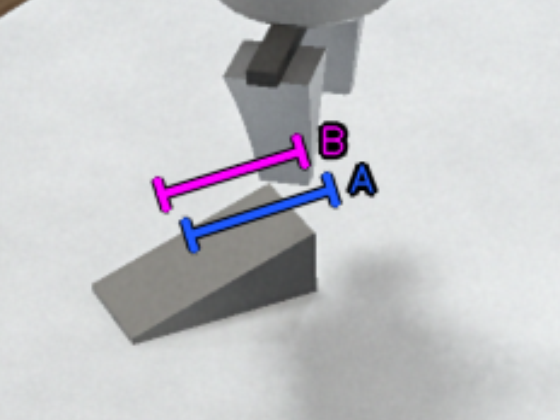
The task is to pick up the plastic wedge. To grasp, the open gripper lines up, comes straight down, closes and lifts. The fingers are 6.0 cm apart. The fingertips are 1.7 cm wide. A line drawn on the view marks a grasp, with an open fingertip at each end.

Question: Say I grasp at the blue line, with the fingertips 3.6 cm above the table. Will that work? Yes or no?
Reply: No
